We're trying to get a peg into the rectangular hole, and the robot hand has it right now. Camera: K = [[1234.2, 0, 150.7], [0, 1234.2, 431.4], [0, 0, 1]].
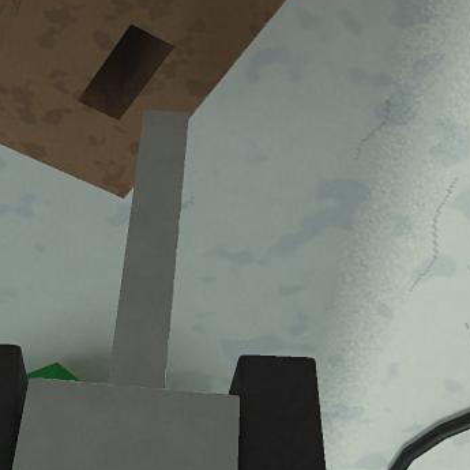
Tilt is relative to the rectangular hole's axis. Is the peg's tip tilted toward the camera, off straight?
No.
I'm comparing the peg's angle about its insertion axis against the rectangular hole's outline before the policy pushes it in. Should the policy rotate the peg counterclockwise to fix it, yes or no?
No.
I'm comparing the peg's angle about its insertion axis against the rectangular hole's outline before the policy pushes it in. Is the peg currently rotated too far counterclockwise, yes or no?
Yes.
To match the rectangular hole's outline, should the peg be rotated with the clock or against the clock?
with
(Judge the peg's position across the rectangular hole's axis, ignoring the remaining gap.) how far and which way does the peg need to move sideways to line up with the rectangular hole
5 mm left
